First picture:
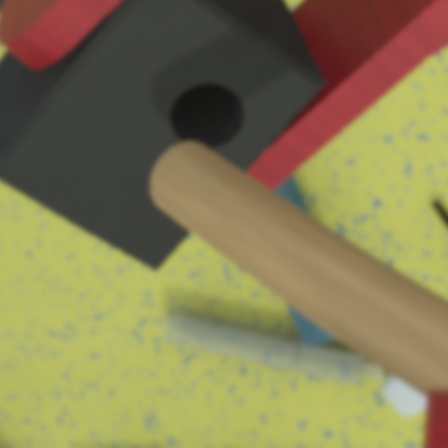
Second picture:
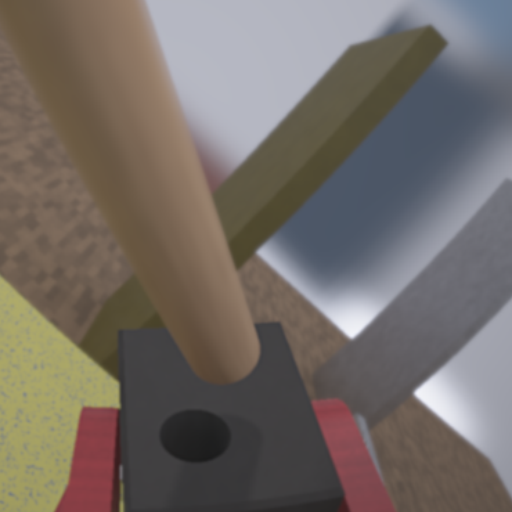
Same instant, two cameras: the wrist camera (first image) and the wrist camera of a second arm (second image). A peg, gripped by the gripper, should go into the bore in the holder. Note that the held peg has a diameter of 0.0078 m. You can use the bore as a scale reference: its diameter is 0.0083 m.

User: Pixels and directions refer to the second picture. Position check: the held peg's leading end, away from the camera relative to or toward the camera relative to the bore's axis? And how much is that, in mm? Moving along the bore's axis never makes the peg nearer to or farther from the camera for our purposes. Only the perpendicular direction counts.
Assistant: Away, 4 mm
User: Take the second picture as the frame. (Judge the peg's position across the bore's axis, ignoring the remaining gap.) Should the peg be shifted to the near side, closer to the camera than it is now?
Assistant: Yes
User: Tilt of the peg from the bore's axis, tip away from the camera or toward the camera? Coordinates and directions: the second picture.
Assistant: Away
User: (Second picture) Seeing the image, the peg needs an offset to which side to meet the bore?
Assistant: The left
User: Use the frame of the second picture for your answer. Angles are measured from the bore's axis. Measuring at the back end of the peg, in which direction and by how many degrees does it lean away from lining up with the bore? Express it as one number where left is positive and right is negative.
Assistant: +13.5°
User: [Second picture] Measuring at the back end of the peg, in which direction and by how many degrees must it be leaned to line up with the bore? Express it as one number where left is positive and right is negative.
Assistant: -13.5°
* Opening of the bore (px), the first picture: (207, 116)
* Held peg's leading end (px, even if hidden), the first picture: (177, 173)
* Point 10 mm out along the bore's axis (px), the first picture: (221, 166)
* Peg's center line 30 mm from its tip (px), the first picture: (383, 314)
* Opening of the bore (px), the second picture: (195, 435)
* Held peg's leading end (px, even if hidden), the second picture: (225, 355)
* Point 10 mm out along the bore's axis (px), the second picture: (200, 377)
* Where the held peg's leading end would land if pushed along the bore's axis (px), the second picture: (218, 412)
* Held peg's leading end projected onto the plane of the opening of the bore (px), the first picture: (166, 123)
